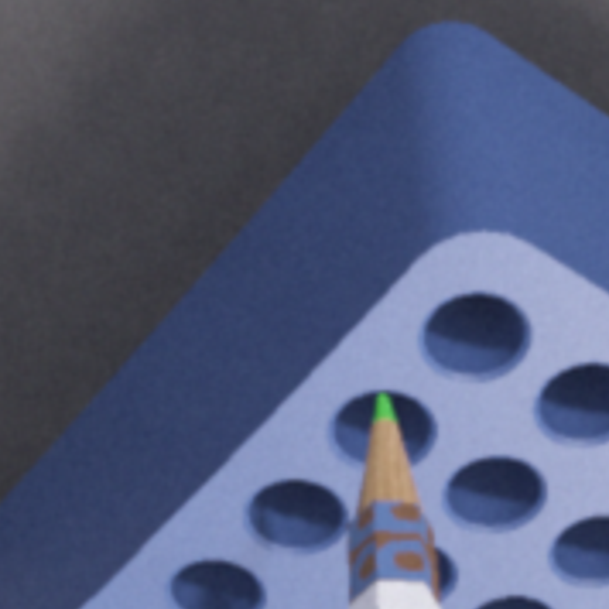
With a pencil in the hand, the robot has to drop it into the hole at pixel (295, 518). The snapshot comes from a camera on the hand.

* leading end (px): x=382, y=397
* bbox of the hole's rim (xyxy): [248, 483, 343, 551]
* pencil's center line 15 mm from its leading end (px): x=388, y=500
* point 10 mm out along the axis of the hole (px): x=294, y=576
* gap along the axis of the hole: 12 mm
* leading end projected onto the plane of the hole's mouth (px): x=379, y=329
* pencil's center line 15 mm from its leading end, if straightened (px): x=386, y=493
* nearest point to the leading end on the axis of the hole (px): x=293, y=589
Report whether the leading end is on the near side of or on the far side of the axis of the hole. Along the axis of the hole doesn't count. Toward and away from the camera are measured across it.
near side
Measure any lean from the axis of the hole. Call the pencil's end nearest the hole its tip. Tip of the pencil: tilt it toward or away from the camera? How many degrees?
Away, 3.5°
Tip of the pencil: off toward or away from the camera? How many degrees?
Toward, 3.5°
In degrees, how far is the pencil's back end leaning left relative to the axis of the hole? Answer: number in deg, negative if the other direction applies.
-0.8
